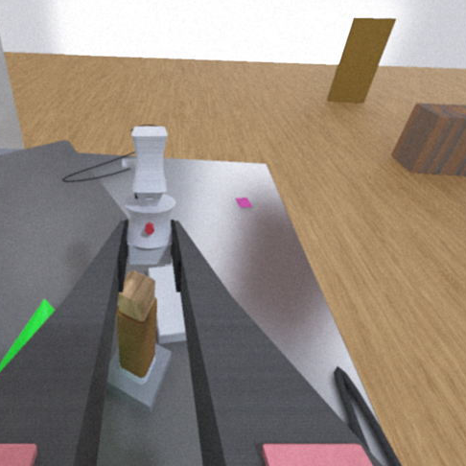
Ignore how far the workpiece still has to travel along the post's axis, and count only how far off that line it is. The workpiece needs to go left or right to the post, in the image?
Left
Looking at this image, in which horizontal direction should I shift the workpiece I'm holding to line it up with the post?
To the left.
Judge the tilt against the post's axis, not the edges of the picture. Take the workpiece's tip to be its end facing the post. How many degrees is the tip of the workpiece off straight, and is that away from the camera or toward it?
18°, toward the camera
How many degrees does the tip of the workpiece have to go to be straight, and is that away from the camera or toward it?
18°, away from the camera
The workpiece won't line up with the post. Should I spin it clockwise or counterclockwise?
Spin it 26° clockwise.
